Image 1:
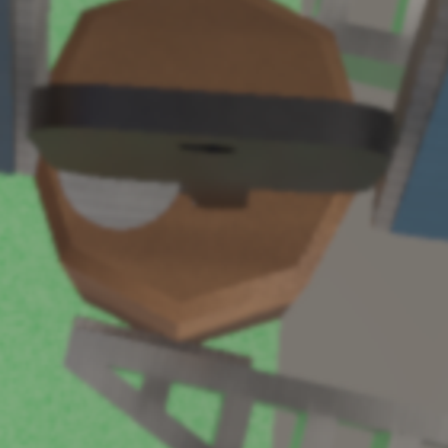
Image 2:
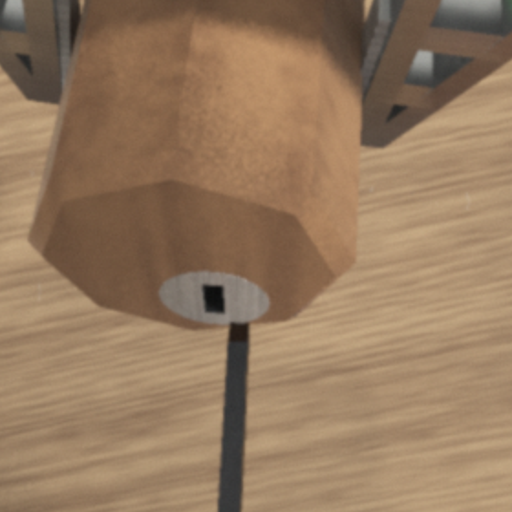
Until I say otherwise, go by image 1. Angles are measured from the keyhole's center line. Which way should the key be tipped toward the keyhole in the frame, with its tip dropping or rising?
dropping
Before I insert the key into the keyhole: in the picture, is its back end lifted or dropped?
Dropped
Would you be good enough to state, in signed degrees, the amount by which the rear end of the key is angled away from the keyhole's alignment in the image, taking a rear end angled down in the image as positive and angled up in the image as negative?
+2°
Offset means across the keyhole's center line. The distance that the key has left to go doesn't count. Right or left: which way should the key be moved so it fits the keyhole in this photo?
left
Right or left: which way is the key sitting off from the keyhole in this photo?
right
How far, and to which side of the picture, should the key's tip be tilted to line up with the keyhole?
2° to the left
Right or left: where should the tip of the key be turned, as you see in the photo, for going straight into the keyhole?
left
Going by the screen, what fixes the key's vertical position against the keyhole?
Bring it higher
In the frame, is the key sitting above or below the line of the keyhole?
Below
